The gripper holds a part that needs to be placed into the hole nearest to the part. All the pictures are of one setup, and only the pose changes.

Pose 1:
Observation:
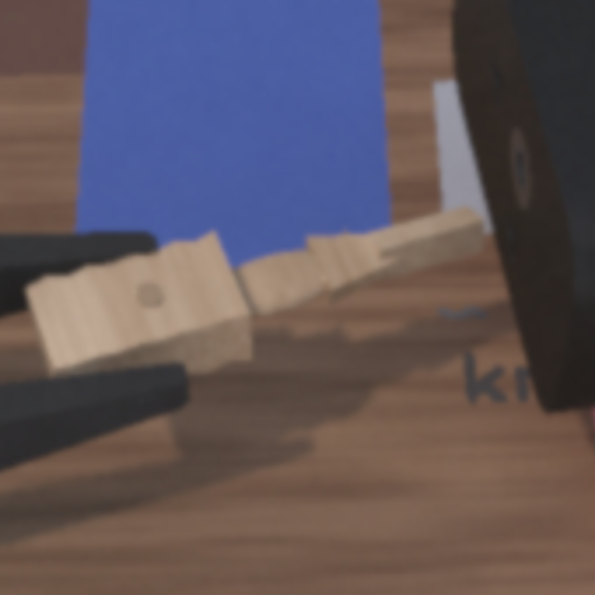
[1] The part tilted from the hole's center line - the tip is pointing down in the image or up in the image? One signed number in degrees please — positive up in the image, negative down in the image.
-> 9

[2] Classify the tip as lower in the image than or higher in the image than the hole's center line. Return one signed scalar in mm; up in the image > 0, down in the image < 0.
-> 2.0

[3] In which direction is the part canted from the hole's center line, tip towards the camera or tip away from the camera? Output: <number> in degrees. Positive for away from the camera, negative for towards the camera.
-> 7

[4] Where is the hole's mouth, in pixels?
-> (511, 235)

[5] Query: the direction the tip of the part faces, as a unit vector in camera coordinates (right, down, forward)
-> [0.94, -0.29, 0.20]

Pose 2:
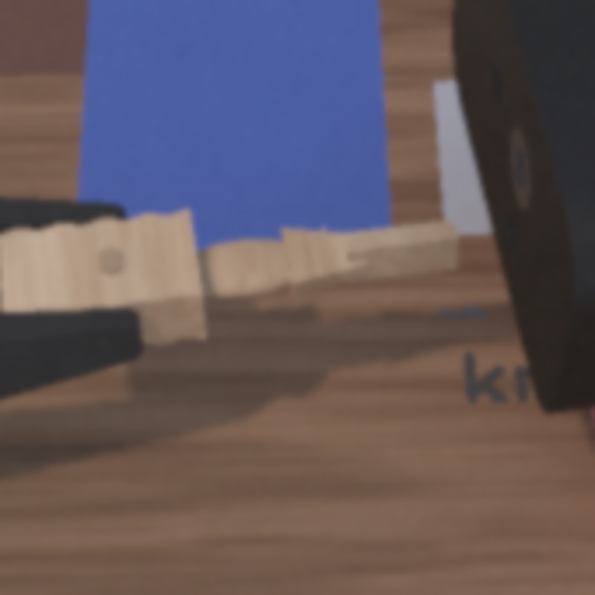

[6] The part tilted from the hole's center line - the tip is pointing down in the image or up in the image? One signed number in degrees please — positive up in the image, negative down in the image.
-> 0

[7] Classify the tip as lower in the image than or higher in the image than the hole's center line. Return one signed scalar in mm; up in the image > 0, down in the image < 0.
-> 0.0

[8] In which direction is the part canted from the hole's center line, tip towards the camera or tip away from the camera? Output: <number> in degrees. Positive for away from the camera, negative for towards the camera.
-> 0

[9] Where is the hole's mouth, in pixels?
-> (511, 235)

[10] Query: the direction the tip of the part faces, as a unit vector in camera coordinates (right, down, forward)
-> [0.99, -0.13, 0.10]

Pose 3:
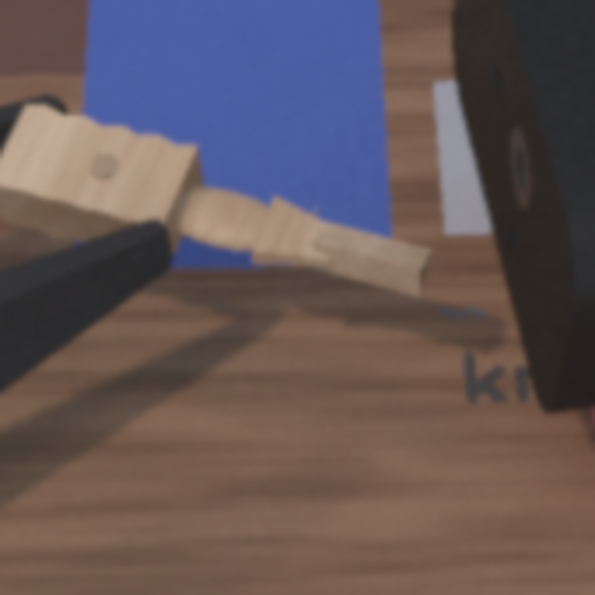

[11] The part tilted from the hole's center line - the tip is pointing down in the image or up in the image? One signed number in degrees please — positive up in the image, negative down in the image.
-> -22

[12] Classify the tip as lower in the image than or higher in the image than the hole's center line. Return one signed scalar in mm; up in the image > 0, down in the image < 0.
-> -3.8

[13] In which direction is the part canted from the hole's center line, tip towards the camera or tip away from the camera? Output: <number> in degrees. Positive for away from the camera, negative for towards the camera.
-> -18

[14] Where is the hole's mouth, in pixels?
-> (511, 235)

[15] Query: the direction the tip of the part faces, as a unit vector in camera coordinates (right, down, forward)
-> [0.95, 0.27, -0.16]

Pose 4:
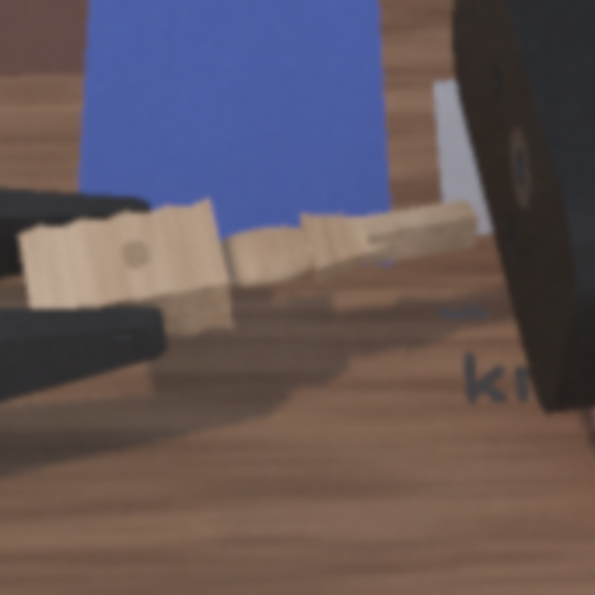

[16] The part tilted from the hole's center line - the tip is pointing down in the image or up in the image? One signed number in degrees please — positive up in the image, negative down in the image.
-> 3

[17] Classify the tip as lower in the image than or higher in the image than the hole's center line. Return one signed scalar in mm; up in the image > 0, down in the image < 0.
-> 2.8

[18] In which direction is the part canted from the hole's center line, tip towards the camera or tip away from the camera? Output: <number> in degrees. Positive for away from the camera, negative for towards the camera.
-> 2

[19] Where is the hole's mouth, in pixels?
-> (511, 235)

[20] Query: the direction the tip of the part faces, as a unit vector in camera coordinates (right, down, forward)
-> [0.98, -0.18, 0.12]
